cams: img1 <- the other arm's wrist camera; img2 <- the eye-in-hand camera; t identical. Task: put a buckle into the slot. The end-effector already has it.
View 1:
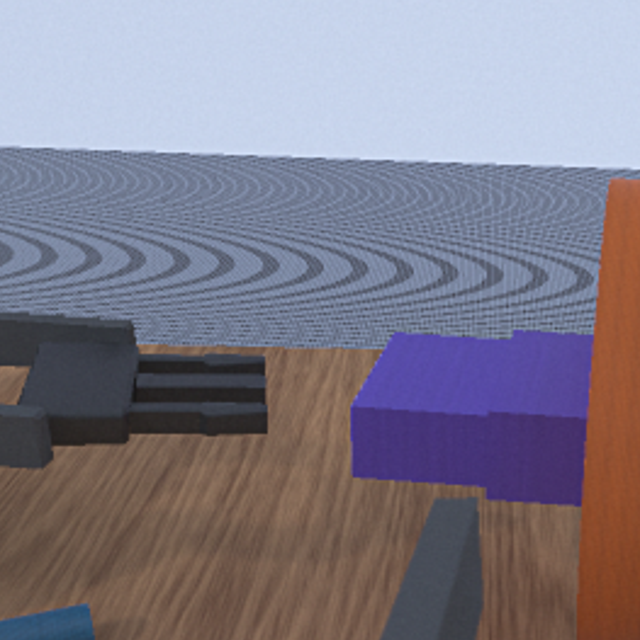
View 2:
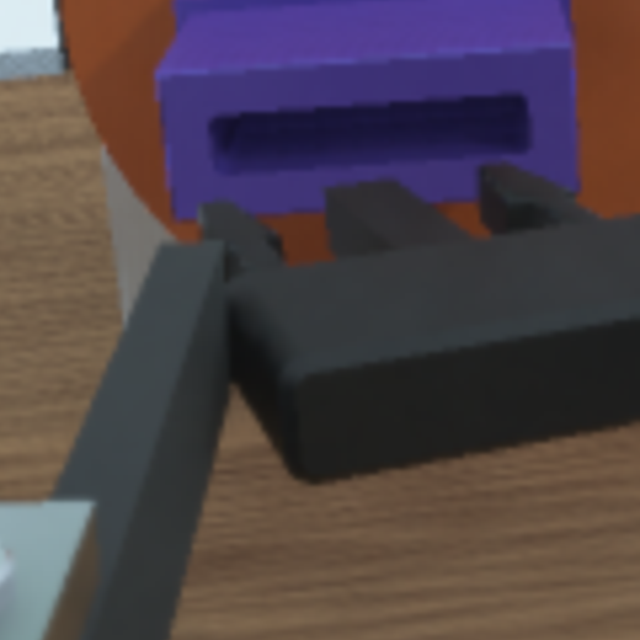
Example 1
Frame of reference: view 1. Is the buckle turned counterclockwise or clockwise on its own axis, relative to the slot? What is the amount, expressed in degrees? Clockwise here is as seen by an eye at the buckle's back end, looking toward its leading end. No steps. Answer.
1° clockwise
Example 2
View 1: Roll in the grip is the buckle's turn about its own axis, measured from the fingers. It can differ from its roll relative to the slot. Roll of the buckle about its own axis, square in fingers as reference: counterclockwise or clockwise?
Counterclockwise
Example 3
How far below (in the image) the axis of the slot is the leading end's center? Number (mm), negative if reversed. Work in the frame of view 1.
+0.1
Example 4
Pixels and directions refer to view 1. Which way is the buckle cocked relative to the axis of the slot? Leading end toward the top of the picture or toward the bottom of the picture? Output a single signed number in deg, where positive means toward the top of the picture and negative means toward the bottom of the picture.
+4
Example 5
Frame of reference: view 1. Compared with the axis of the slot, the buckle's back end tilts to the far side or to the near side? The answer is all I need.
Near side
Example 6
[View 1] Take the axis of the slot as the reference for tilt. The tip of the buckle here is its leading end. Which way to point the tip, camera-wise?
Toward the camera.
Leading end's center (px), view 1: (266, 393)
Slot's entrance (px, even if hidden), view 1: (373, 400)
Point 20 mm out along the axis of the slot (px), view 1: (288, 394)
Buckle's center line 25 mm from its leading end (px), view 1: (151, 392)
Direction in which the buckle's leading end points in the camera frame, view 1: [0.96, 0.00, 0.29]
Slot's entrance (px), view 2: (369, 134)
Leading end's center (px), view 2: (359, 212)
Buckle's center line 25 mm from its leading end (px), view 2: (440, 281)
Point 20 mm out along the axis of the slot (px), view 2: (363, 193)
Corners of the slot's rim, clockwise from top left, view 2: (207, 115), (527, 92), (531, 153), (213, 176)
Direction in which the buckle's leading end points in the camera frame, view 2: [-0.30, -0.17, 0.94]
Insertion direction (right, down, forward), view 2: [0.00, -0.27, 0.96]
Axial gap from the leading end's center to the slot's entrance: 25.1 mm
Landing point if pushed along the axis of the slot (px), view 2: (368, 136)
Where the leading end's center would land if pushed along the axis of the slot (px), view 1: (373, 400)
